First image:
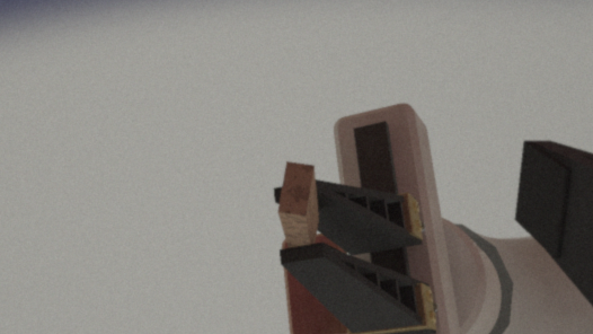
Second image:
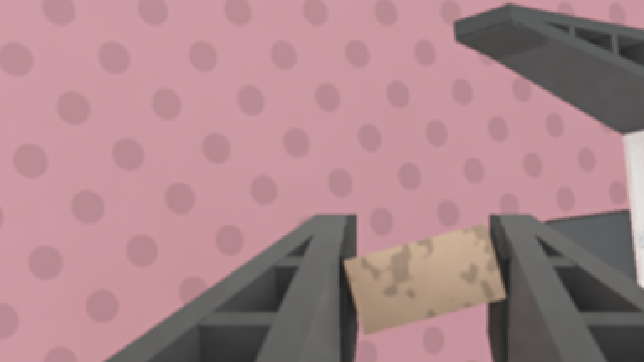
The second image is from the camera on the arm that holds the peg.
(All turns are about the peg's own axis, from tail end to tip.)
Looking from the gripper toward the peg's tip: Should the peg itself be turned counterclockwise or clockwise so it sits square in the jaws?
Clockwise
